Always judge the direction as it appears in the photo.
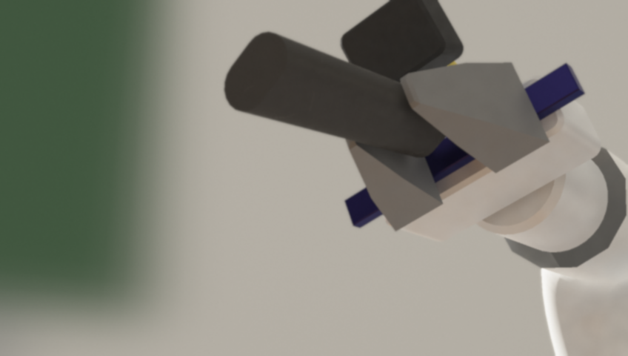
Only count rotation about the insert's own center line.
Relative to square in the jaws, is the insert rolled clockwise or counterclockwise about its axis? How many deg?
18° counterclockwise
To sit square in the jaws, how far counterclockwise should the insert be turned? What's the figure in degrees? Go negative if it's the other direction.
-18
